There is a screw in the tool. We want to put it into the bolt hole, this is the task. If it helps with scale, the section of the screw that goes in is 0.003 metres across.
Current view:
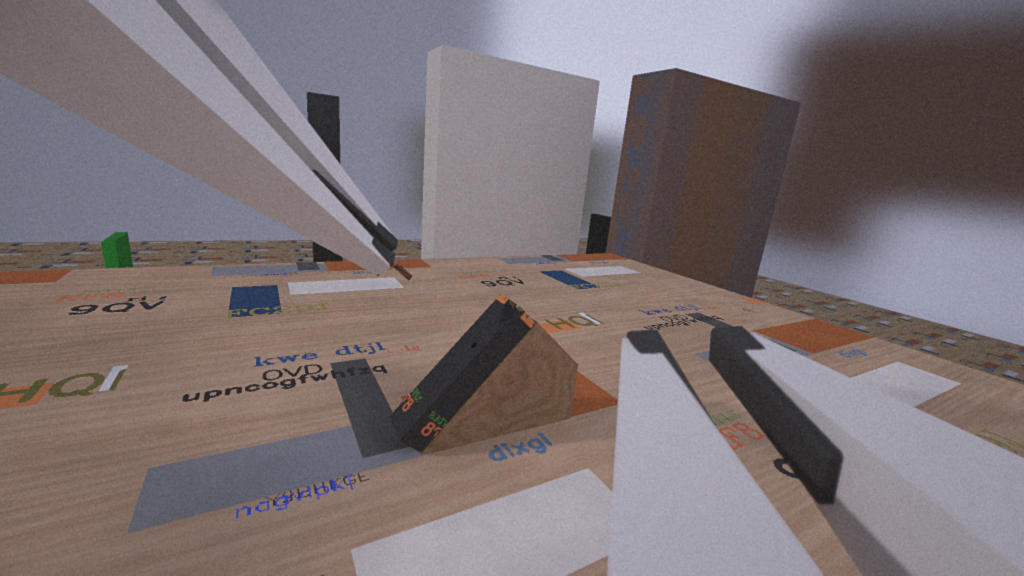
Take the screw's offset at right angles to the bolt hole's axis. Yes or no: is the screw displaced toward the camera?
No

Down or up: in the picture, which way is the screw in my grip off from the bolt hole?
up

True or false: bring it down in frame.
True

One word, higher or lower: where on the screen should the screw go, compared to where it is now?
lower
